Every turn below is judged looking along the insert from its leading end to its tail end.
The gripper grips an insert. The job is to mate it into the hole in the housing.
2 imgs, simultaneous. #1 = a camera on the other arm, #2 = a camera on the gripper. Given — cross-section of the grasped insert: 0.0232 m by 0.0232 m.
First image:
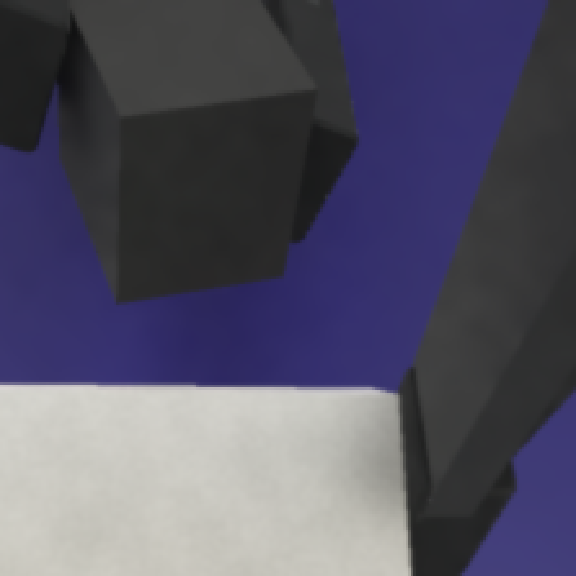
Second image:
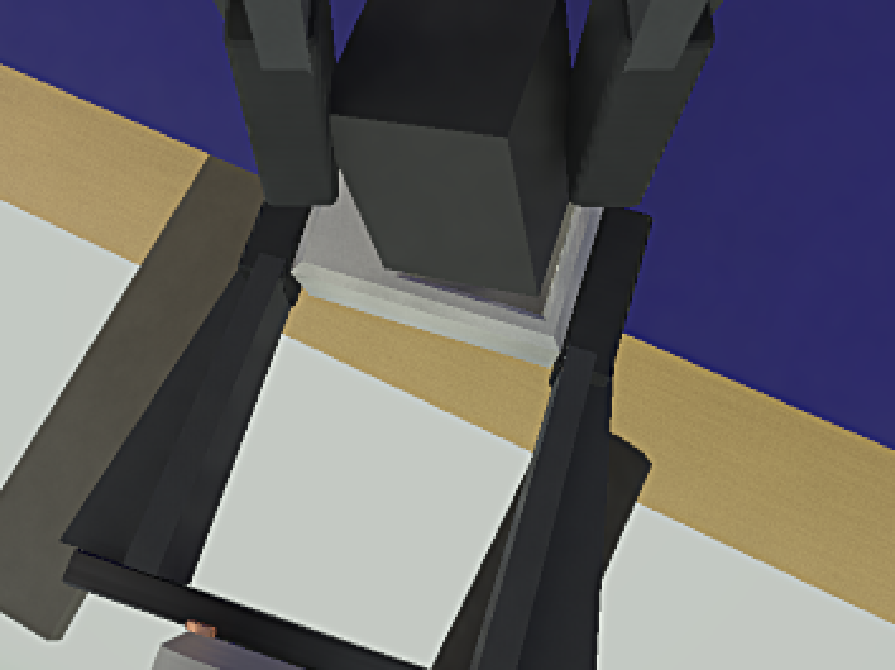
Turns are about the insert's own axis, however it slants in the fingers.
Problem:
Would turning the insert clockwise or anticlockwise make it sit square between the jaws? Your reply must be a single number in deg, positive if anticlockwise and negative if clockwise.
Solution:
-19

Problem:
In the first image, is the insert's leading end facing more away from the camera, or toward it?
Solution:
toward
